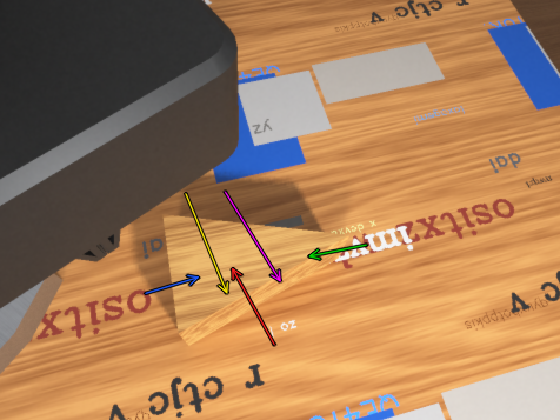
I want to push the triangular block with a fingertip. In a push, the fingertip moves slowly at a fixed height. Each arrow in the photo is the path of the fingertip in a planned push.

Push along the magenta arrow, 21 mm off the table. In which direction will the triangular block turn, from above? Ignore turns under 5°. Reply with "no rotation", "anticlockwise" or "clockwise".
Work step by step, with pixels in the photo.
The push goes from (225, 191) to (280, 280).
In the photo, it goes mostly down.
The center of mass is at (233, 269).
The push's line passes right of the center of mass.
Pushing down, right of the center of mass, turns it clockwise.
Answer: clockwise
